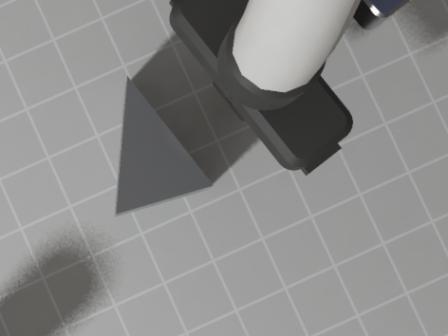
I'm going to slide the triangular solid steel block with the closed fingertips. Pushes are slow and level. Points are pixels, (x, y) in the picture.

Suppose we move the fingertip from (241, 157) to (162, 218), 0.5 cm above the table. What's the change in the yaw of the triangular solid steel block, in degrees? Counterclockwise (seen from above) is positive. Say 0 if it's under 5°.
-50
